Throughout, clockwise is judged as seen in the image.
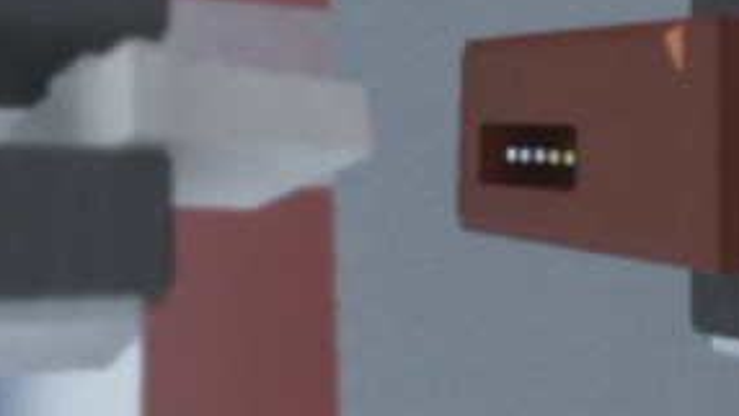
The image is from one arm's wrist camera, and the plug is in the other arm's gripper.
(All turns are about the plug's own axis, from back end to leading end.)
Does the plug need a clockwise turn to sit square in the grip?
no
